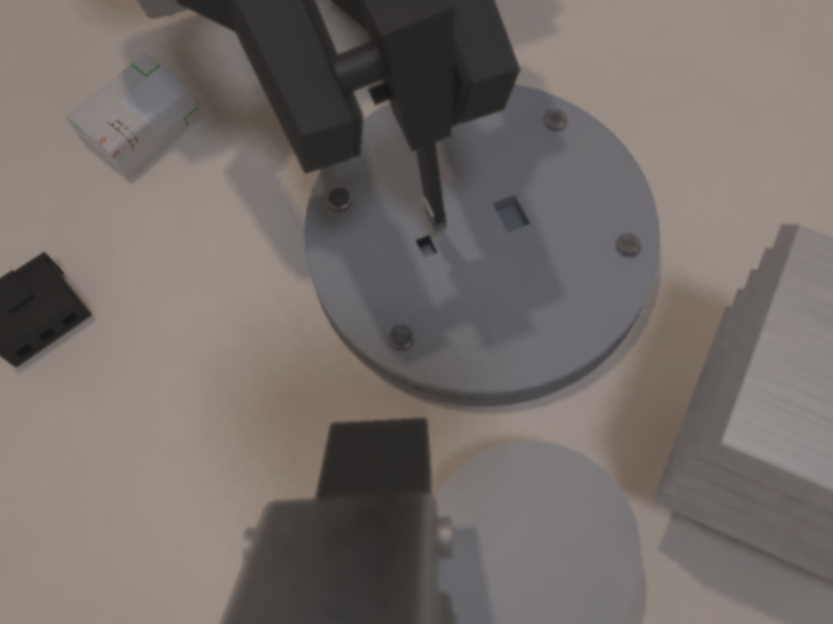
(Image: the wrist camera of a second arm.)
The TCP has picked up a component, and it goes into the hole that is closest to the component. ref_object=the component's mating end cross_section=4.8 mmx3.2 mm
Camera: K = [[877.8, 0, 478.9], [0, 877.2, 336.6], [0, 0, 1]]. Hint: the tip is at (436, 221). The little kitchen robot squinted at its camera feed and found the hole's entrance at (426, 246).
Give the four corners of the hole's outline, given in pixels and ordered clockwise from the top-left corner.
(415, 240), (429, 234), (437, 252), (423, 257)
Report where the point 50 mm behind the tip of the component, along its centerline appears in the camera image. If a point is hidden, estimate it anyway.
(417, 97)
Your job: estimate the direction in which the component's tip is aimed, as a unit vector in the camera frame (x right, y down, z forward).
[0.02, 0.31, 0.95]
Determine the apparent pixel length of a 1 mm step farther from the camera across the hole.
3.7
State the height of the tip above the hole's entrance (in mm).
9.6 mm
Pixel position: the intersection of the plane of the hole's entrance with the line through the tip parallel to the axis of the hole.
(437, 242)
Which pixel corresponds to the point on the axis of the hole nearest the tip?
(424, 226)
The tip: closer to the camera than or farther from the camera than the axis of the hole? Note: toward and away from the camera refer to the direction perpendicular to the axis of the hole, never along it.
Farther
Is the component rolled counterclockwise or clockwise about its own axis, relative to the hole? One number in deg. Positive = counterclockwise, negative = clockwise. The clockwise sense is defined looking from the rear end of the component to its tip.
0
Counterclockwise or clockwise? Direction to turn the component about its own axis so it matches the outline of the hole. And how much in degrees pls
0°
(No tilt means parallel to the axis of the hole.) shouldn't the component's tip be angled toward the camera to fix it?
yes
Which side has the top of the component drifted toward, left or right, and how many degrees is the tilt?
Left, 3°
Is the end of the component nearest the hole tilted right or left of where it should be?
right
